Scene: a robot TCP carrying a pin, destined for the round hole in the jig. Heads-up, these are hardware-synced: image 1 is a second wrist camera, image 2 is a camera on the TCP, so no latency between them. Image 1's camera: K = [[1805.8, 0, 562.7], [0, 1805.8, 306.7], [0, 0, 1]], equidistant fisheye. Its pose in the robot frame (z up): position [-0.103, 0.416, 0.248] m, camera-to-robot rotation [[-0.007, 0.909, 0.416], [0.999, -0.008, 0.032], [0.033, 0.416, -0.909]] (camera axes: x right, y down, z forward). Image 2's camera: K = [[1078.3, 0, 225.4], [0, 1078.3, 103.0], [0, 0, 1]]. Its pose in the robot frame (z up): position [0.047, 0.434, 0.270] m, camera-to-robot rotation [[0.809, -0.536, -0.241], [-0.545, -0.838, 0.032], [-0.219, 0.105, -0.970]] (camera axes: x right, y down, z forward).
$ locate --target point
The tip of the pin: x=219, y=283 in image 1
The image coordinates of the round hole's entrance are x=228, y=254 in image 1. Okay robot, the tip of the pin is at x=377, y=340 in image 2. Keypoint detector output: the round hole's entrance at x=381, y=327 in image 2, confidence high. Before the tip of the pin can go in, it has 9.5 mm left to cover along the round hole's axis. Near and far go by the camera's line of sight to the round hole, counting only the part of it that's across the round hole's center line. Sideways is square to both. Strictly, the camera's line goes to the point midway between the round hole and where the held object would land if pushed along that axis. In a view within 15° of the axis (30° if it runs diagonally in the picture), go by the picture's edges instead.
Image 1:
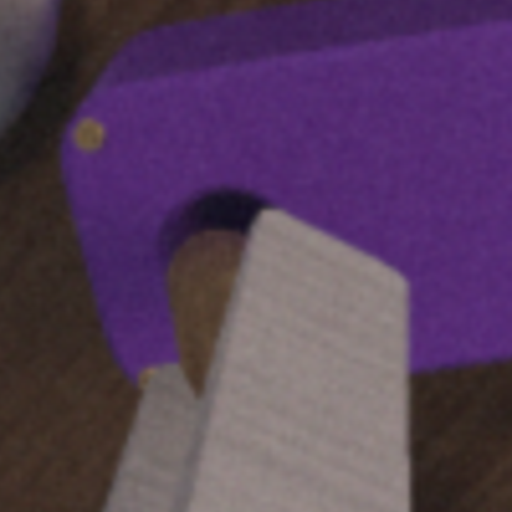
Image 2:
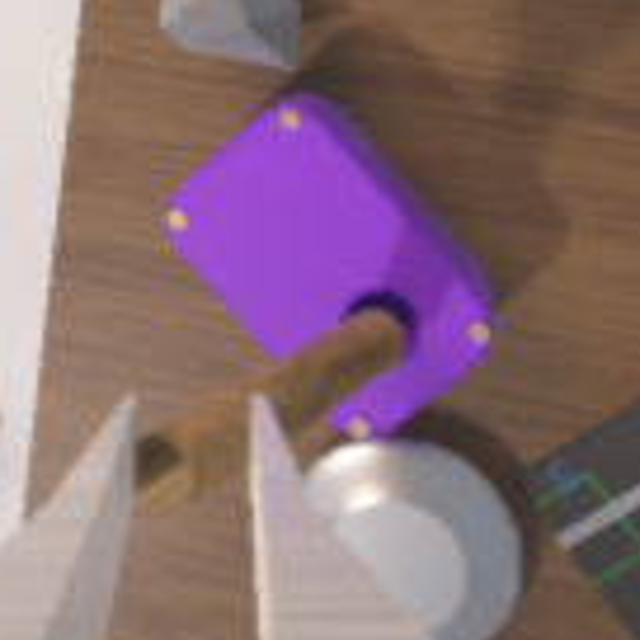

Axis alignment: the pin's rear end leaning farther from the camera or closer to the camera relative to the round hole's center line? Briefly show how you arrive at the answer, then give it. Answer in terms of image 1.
Tip at x=219, y=283
20 mm back along its center line: x=226, y=294
If it were straight, that would be at x=196, y=351
The difference has a component of 57.8 px closer to the camera
At about 7.62 px/mm, that's 57.8 / 7.62 = 7.6 mm
Its rear end leans asin(7.6 / 20) = 22° that way, so its tip points farther from the camera
Final answer: closer
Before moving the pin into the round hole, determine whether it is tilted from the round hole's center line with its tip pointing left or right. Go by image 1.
left
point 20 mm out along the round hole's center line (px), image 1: x=206, y=317
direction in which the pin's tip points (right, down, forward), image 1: [-0.23, -0.08, 0.97]
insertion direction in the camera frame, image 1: [-0.03, -0.42, 0.91]
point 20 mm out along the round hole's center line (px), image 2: x=374, y=356
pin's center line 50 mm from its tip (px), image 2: x=251, y=418
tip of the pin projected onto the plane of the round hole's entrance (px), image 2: x=381, y=327
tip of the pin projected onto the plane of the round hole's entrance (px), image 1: x=229, y=254
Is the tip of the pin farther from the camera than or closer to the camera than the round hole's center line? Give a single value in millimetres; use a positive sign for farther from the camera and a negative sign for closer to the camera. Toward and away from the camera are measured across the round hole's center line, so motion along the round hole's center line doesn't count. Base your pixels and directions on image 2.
-0.1
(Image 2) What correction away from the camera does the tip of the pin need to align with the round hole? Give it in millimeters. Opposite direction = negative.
0.1
